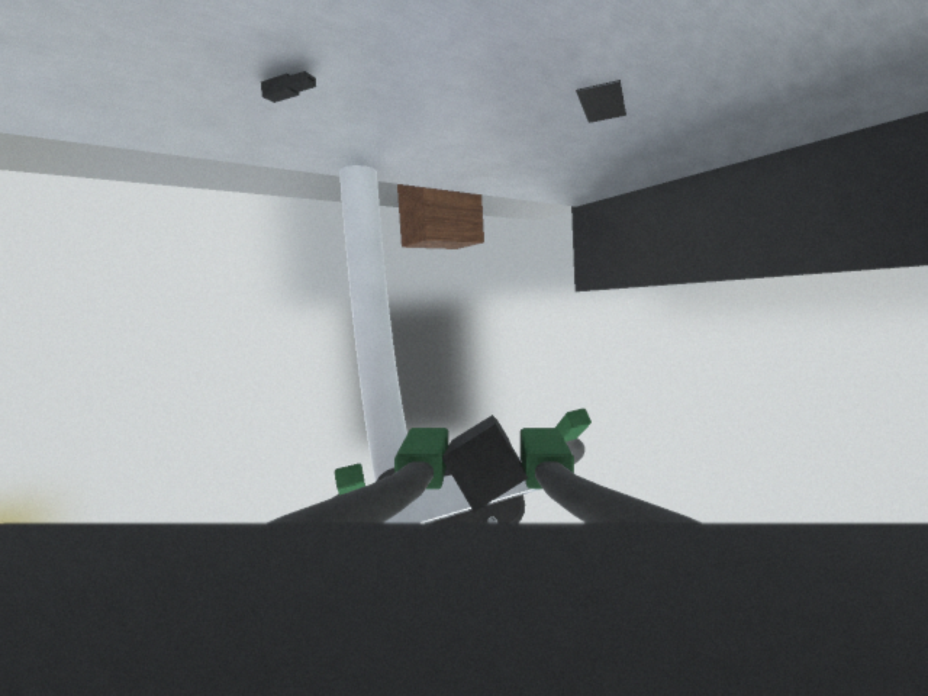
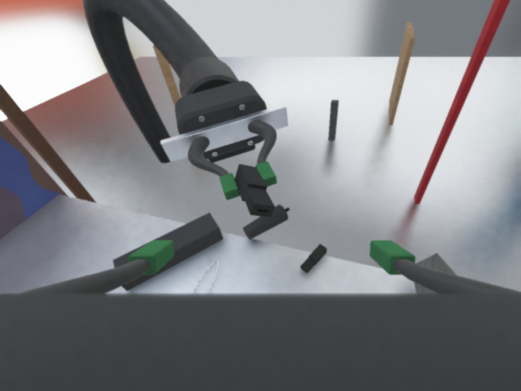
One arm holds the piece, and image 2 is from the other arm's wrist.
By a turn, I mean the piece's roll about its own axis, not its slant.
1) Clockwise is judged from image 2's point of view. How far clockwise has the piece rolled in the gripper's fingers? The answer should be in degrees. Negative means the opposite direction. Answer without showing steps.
+31

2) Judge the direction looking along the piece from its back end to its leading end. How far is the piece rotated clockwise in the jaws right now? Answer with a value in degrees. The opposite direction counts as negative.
-31

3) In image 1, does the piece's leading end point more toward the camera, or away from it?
Away
